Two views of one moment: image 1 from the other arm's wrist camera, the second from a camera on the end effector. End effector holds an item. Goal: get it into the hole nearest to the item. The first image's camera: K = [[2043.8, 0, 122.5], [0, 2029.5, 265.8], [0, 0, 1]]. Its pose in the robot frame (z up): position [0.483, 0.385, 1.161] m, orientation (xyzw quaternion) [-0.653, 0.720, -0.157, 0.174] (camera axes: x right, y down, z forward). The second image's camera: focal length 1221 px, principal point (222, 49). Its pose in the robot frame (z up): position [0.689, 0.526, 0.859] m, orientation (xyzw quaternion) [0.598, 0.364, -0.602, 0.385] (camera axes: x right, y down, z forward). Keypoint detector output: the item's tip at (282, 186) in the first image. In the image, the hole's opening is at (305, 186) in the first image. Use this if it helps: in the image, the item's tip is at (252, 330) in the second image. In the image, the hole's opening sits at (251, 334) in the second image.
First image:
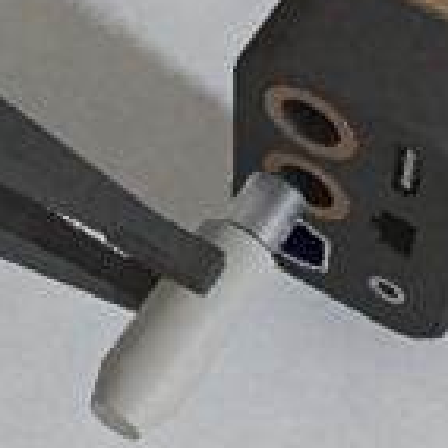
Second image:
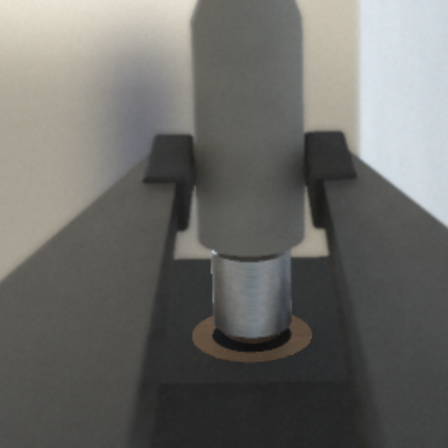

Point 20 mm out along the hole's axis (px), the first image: (242, 275)
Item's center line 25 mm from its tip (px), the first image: (202, 298)
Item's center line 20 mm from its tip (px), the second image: (249, 193)
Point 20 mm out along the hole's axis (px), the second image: (249, 200)
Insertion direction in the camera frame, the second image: [0.03, 0.98, 0.22]
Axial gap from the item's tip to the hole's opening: 0.2 cm
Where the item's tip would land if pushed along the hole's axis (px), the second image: (253, 344)
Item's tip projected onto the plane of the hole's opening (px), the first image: (289, 177)
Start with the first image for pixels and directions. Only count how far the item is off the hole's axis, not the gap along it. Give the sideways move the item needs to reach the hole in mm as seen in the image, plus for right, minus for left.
+3 mm
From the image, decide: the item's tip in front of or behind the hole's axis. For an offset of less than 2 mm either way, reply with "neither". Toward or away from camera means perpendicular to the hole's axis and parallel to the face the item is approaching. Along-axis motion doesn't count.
neither
